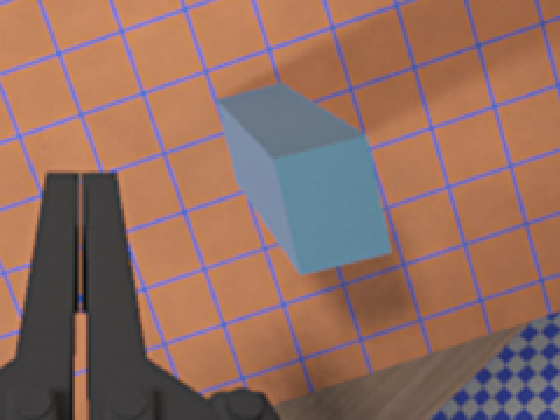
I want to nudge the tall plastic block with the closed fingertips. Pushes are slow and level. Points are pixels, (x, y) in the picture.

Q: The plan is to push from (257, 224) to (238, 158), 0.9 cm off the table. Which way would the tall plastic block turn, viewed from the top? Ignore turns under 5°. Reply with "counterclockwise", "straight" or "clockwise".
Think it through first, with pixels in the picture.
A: In the picture, it goes mostly up.
The center of mass is at (289, 163). Projected to the push's height, it's at (264, 138).
The push's line passes left of the center of mass.
Pushing up, left of the center of mass, turns it clockwise.
Answer: clockwise
